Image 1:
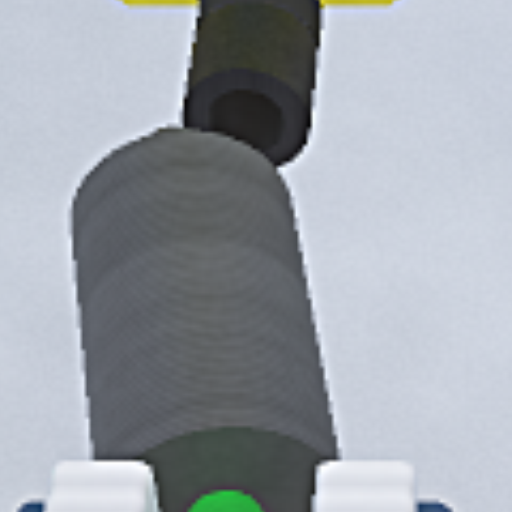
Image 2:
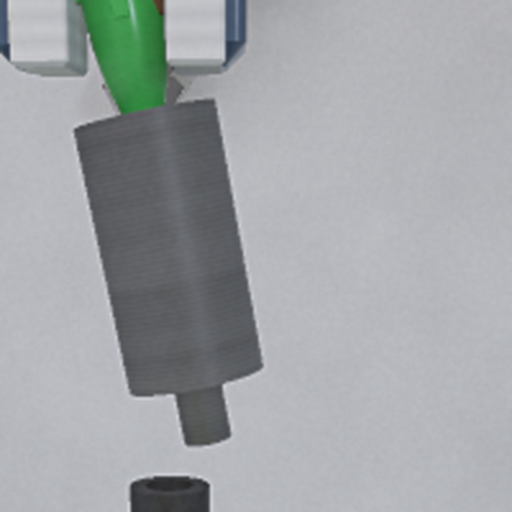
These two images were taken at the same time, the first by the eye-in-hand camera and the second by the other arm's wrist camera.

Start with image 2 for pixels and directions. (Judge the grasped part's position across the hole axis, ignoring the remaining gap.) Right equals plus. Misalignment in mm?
4.3 mm
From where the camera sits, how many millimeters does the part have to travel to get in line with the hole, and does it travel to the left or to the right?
4.3 mm, to the left
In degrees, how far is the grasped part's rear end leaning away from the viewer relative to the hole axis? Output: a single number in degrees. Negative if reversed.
+1
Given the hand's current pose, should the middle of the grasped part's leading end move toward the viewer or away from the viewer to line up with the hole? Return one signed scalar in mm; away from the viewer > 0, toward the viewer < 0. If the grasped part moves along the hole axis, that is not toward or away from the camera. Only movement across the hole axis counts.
+1.3
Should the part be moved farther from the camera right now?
Yes
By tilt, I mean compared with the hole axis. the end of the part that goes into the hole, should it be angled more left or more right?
left
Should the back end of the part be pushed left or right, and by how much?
Right, 11°
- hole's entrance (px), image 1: [246, 121]
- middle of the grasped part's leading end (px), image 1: [173, 156]
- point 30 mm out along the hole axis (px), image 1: [204, 429]
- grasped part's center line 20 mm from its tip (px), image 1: [202, 359]
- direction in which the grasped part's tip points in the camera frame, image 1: [-0.19, -0.75, 0.63]
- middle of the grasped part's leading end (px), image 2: [208, 440]
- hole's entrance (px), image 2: [169, 485]
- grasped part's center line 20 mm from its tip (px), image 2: [171, 251]
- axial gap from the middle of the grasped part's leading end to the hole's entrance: 5.2 mm
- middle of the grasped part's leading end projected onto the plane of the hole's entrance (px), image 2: [208, 487]
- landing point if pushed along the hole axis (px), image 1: [181, 108]
